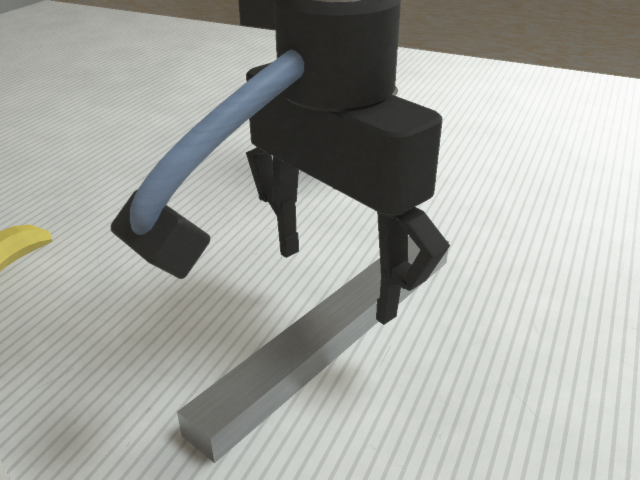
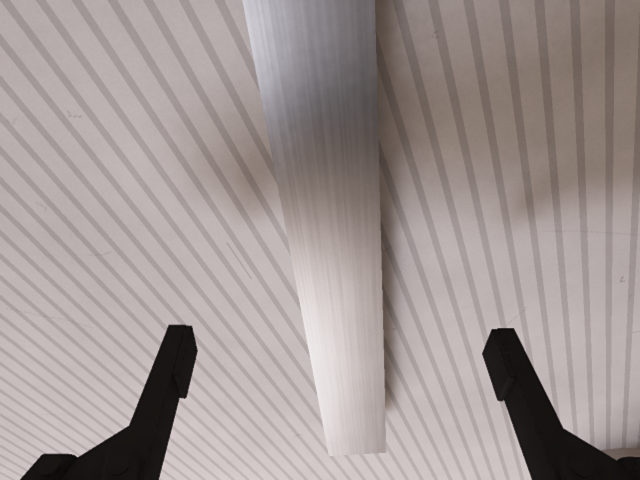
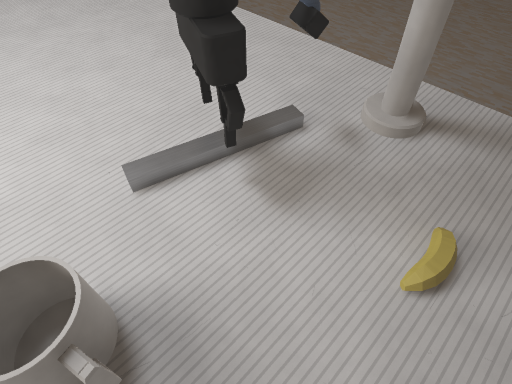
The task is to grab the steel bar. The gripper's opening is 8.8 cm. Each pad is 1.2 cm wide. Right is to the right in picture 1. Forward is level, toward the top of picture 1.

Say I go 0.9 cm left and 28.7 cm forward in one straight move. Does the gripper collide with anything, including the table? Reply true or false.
true
